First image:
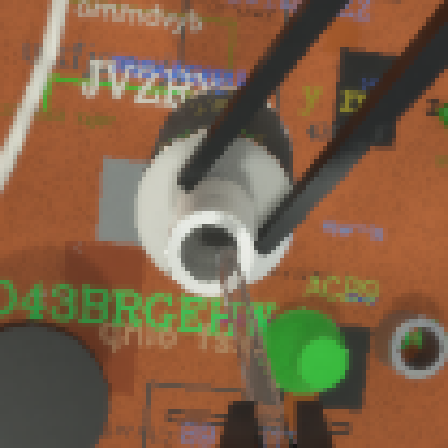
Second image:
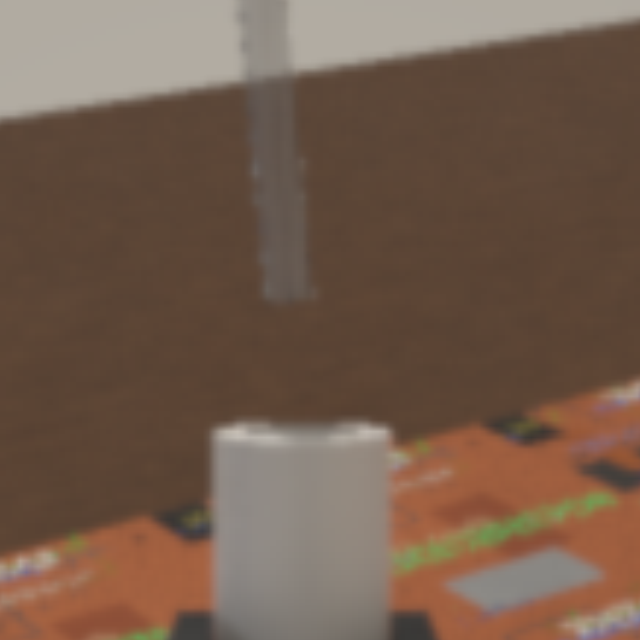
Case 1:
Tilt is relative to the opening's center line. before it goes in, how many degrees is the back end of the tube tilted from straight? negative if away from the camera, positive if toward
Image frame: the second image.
+3°

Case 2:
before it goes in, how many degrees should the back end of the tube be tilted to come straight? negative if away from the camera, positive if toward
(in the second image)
-3°

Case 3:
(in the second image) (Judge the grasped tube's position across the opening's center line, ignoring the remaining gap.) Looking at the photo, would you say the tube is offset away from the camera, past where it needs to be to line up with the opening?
No

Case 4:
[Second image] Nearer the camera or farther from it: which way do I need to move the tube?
Farther from it.

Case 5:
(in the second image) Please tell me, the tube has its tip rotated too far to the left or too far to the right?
Too far to the right.

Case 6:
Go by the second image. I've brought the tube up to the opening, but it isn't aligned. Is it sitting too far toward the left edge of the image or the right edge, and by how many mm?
The left edge, 1.3 mm

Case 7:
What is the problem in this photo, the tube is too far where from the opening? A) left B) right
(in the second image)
A
